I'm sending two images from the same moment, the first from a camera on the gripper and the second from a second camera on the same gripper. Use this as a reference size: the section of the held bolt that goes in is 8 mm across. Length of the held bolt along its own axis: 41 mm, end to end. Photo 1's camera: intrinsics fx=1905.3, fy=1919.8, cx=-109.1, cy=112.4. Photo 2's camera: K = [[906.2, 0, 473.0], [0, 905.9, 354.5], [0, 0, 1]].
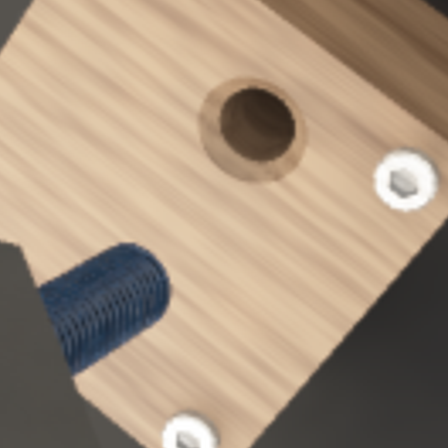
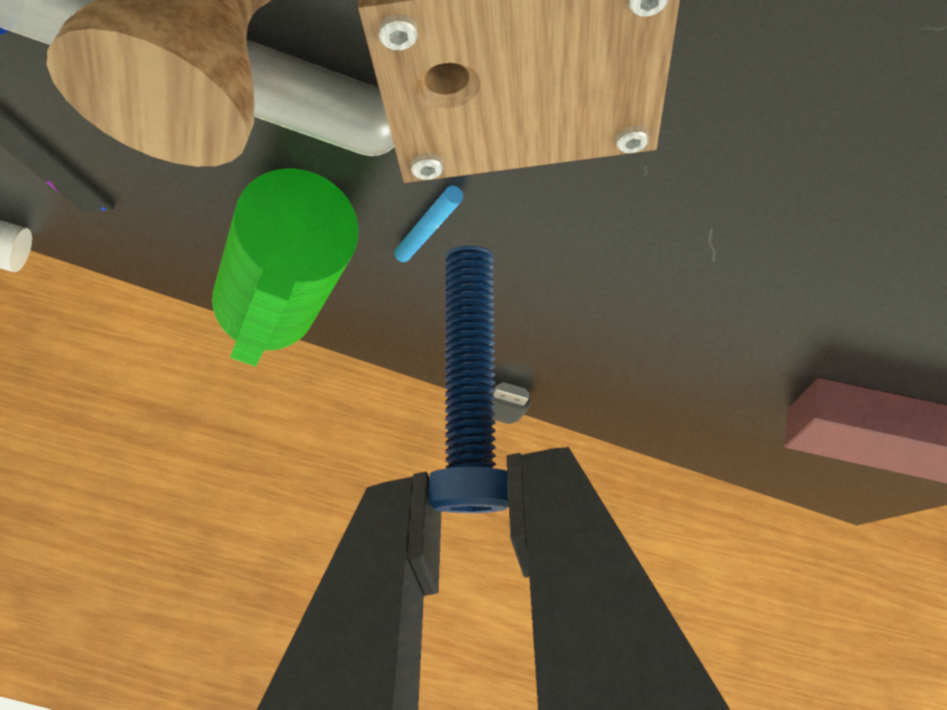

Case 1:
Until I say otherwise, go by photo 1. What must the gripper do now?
Swing the held bolt's back end 4° to the right and 9° toward the bottom of the picture, pivoting on its tip. Move the held bolt 0.7 mm to the left and 1.0 mm toward the top of the picture. Then guide it straight in.
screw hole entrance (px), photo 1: (251, 130)
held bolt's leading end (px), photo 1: (132, 285)
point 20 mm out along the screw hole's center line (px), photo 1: (187, 203)
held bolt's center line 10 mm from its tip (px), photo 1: (82, 315)
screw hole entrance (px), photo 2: (447, 86)
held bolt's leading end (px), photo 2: (469, 254)
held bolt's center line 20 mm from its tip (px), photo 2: (469, 373)
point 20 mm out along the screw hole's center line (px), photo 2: (457, 176)
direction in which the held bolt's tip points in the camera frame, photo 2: [-0.01, -0.96, 0.29]
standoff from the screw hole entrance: 36.3 mm
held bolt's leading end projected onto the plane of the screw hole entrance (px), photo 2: (450, 81)
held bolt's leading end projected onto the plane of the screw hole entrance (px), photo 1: (257, 141)
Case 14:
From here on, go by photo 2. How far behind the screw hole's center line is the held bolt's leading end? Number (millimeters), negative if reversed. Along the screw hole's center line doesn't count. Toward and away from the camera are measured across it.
-1.1
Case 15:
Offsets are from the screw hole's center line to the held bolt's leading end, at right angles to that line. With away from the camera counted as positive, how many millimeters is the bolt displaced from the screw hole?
-1.1 mm
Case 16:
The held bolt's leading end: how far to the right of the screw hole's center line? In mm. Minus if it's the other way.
0.5
